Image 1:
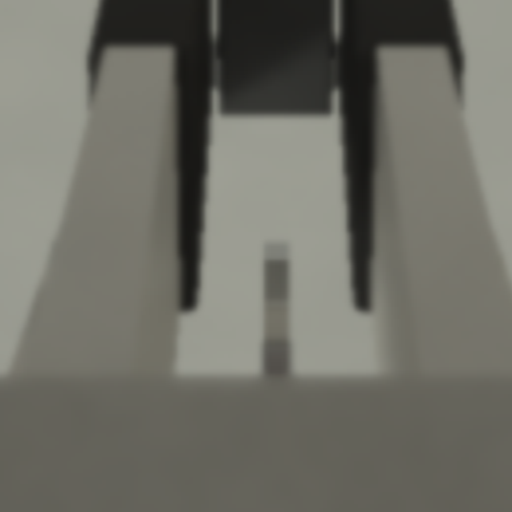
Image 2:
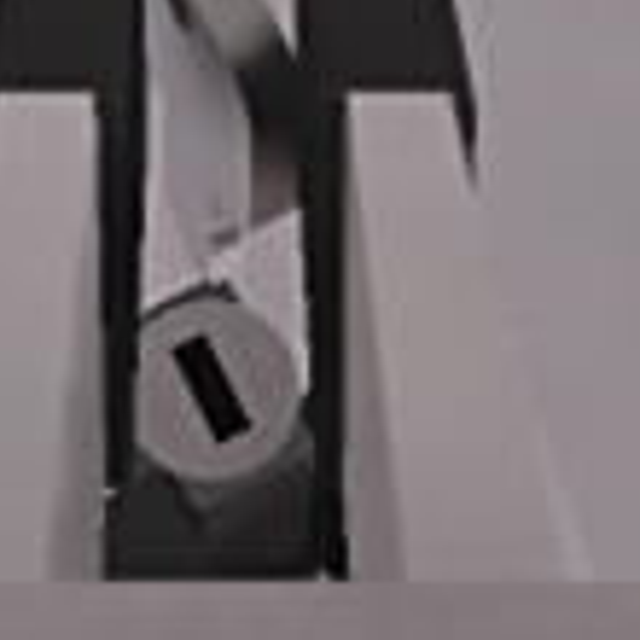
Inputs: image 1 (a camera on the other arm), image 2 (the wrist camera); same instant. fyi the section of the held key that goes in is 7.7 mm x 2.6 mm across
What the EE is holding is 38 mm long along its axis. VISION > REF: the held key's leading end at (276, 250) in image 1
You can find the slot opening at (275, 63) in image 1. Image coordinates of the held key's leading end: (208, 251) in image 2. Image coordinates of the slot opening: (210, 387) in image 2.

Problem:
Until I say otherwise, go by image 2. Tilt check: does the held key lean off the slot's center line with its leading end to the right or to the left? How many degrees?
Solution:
0 deg
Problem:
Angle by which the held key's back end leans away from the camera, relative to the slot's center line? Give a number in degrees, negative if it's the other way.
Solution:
0
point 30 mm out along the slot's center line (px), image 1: (275, 313)
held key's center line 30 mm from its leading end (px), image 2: (203, 23)
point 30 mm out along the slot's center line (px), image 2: (209, 200)
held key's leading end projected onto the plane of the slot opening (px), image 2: (209, 385)
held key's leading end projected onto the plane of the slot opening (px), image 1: (276, 62)
